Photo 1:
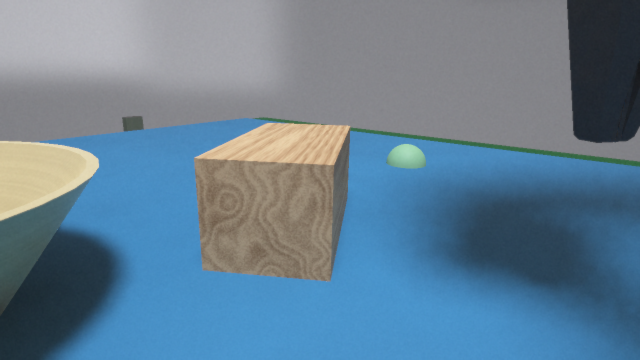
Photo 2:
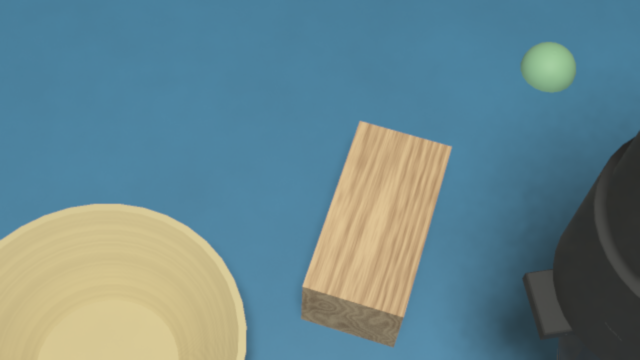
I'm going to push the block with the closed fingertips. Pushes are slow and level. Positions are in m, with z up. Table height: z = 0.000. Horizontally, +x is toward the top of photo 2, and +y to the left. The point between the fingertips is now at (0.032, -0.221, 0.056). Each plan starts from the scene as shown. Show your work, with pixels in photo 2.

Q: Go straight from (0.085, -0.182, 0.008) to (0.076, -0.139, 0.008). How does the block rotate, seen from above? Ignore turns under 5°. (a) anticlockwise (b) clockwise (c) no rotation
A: Center of mass: (376, 232)
Path: (457, 296) to (374, 311)
Looking along the push, its line passes 0.036 m left of the center of mass.
Pushing on the left turns it clockwise.
Answer: b

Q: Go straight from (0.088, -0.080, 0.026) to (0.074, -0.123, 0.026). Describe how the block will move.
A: Center of mass: (376, 232)
Path: (255, 274) to (344, 301)
Looking along the push, its line passes 0.042 m right of the center of mass.
Pushing on the right turns it counterclockwise.
Answer: It slides, and turns counterclockwise by about 25° (seen from above).

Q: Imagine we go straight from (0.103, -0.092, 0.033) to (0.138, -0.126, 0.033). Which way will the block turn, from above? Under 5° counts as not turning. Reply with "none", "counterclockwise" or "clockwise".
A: Center of mass: (376, 232)
Path: (280, 239) to (348, 179)
Looking along the push, its line passes 0.028 m left of the center of mass.
Pushing on the left turns it clockwise.
Answer: clockwise

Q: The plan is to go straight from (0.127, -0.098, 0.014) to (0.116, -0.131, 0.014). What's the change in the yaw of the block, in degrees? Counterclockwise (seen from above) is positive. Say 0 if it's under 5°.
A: Center of mass: (376, 232)
Path: (294, 215) to (356, 233)
The line of the push goes through the center of mass.
That leaves almost no lever to turn it.
Answer: 0
